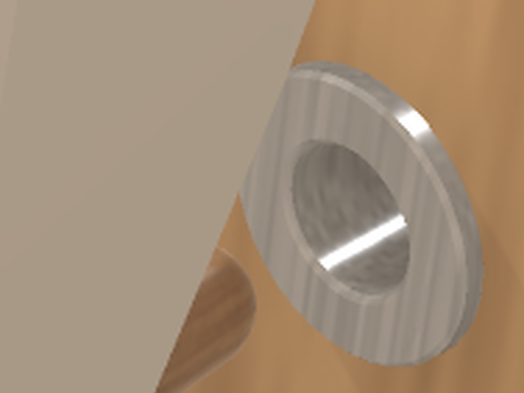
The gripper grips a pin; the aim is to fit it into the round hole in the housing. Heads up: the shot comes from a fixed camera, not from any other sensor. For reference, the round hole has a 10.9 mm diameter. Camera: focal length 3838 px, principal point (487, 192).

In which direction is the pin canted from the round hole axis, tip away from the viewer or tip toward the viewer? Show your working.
If it were straight, the pin would be seen about 55° from end-on
It's seen about 52° from end-on
Its rear end leans 55 - 52 = 3° toward the viewer, so its tip points away from the viewer
=> away
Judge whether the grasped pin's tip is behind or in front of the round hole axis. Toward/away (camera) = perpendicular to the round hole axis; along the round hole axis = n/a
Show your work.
Tip at (232, 277), round hole at (344, 222)
Gap along the axis ≈ 8.4 mm
Pushed straight in, it lands at (324, 227)
Its miss has a component of 20.0 px away from the viewer
Scale that way ≈ 9.03 px/mm
Offset = 20.0 / 9.03 = 2.2 mm
=> behind
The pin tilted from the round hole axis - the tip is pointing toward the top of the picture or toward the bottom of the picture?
up
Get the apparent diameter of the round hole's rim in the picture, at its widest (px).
165 px
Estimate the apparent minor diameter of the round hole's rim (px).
99 px
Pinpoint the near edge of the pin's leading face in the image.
(249, 268)
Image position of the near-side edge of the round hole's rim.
(388, 198)
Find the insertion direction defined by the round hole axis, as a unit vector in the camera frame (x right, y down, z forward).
[0.68, -0.38, 0.63]
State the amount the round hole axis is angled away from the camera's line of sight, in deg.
53 degrees
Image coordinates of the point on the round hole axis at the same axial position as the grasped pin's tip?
(253, 273)
